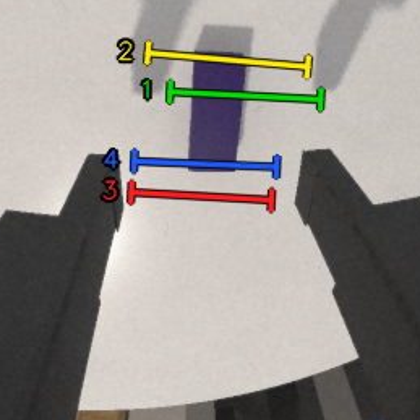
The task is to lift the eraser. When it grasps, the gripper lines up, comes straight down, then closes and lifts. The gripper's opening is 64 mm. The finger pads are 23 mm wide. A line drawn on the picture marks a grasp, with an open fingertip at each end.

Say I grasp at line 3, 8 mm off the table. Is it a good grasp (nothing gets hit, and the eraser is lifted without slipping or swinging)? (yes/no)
no
